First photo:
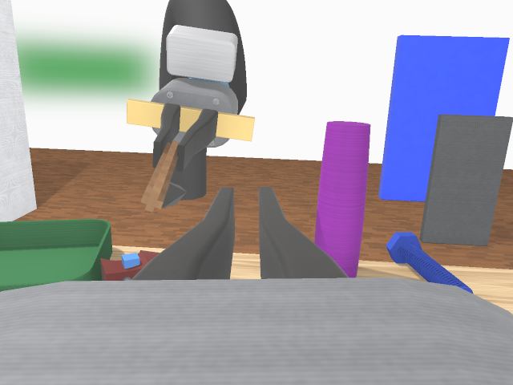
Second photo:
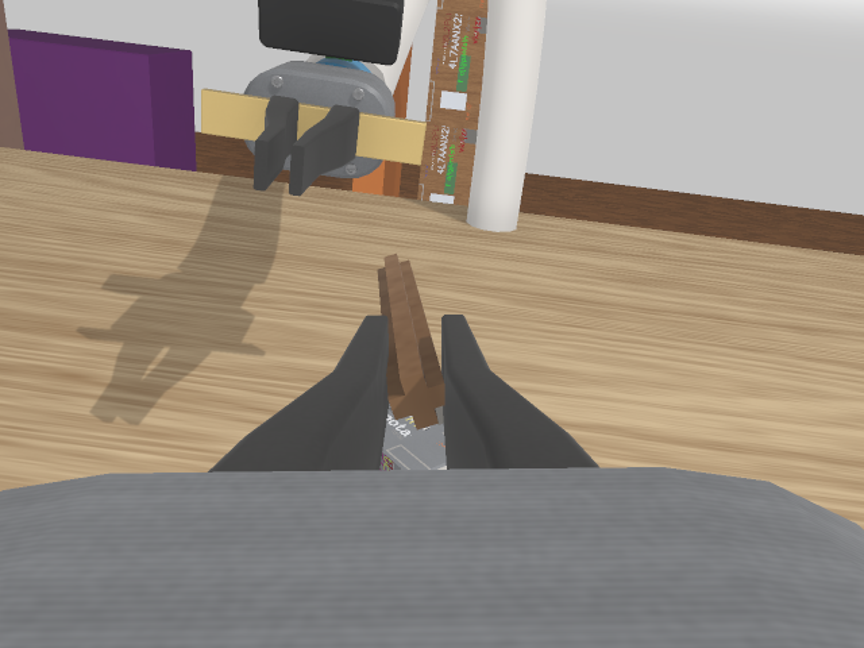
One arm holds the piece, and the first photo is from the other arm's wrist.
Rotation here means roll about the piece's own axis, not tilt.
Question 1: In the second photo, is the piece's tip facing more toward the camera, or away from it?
Away

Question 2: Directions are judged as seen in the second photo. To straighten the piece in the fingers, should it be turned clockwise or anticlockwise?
Clockwise

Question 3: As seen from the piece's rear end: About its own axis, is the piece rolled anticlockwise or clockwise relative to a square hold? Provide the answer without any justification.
Anticlockwise
